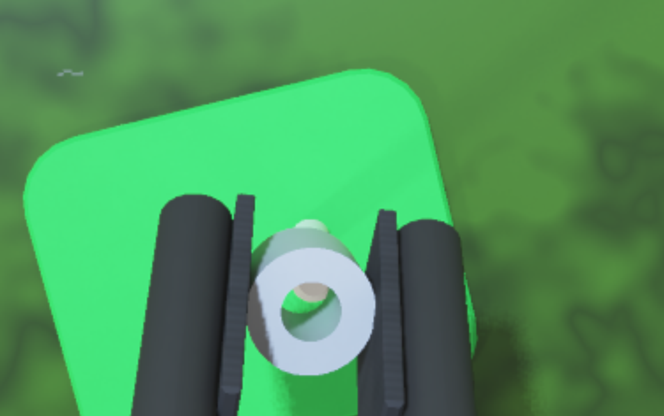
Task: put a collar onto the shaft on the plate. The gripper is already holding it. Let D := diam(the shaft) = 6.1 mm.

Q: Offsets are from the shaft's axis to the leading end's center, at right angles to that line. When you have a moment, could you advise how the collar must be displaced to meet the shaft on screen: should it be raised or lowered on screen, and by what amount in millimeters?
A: Lowered, 4.2 mm
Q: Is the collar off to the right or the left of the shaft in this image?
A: The left
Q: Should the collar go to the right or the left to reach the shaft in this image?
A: The right
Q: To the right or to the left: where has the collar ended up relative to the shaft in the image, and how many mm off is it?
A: To the left, 1.8 mm
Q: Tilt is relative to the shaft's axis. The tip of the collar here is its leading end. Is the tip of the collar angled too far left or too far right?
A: Too far left
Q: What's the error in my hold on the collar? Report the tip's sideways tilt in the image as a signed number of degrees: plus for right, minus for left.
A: -4°
